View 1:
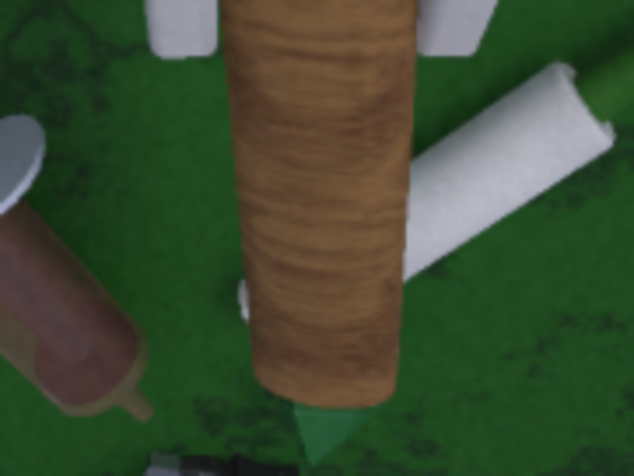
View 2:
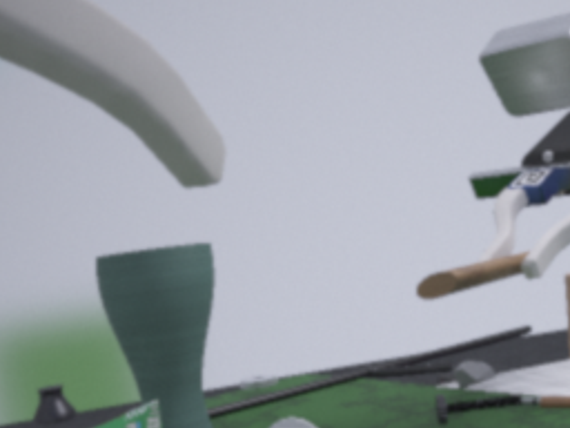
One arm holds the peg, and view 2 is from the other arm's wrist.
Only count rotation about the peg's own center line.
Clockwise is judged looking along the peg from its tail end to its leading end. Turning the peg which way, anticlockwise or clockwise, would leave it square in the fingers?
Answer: anticlockwise
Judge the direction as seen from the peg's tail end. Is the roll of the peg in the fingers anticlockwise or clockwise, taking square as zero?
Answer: clockwise
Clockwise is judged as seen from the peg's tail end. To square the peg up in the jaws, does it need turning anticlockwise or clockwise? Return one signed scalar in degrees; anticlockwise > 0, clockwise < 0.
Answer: 15
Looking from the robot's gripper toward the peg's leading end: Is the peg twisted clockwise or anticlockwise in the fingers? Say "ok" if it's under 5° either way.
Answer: clockwise
